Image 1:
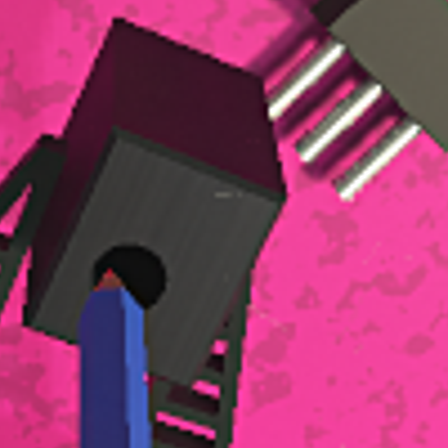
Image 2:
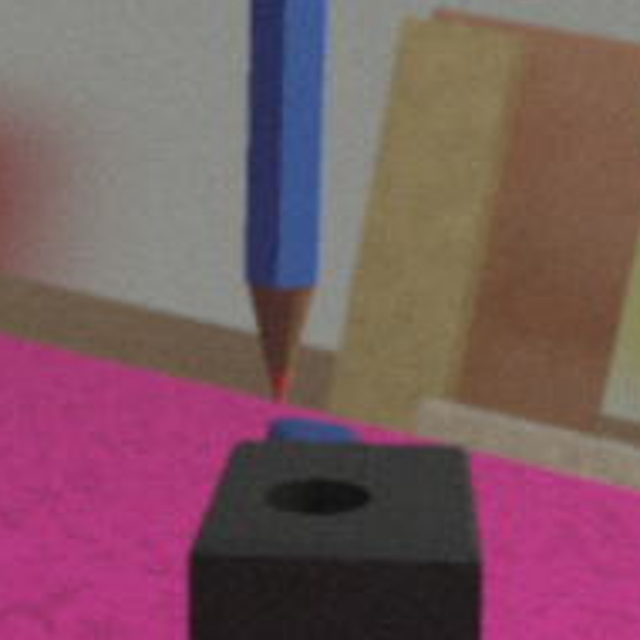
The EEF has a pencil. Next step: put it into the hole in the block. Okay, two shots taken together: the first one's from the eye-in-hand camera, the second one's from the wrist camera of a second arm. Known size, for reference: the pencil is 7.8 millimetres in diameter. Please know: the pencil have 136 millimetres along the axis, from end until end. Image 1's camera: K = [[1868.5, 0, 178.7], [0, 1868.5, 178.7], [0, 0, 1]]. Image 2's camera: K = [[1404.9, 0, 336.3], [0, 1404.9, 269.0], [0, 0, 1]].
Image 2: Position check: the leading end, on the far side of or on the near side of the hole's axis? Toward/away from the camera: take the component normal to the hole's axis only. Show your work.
Image 2: leading end at (278, 401), hole at (318, 496)
Image 1: leading end at (109, 273), hole at (128, 279)
Let g be the gap along the axis, d the offset away from image 2's camera, and s the offset to the right in image 2
s ≈ -3.9 mm
In image 2 it looks 9.0 mm out along the axis: 0.94 g + 0.33 d = 9.0
In image 1 it looks -0.8 mm out along the axis: 0.41 g - 0.86 d + 0.3 s = -0.8
Solving: g = 8.3 mm, d = 3.5 mm
=> Far side
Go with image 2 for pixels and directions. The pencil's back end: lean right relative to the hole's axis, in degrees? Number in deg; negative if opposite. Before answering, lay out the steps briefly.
Leading end at (278, 401)
30 mm back along its center line: (287, 88)
If it were straight, that would be at (279, 87)
The difference has a component of 7.3 px right
At about 10.81 px/mm, that's 7.3 / 10.81 = 0.7 mm
Its back end leans asin(0.7 / 30) = 1° that way, so its leading end points left
=> 1
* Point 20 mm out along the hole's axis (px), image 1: (129, 344)
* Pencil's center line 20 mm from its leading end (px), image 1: (111, 343)
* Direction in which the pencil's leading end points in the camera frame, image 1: [-0.04, -0.38, 0.93]
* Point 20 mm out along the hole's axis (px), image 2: (320, 289)
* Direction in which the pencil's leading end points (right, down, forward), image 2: [-0.03, 0.98, 0.19]
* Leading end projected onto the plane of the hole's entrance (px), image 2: (278, 484)
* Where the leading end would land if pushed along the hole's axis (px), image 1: (110, 247)
